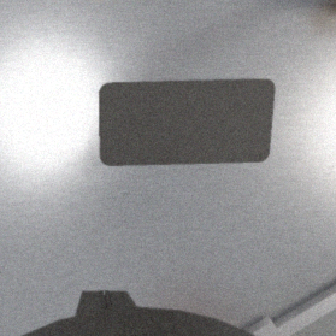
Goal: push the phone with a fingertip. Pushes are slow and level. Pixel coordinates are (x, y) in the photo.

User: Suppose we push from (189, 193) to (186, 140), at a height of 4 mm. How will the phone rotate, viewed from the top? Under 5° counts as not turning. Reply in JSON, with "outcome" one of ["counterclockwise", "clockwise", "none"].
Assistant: {"outcome": "none"}

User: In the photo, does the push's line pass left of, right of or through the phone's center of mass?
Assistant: Through it
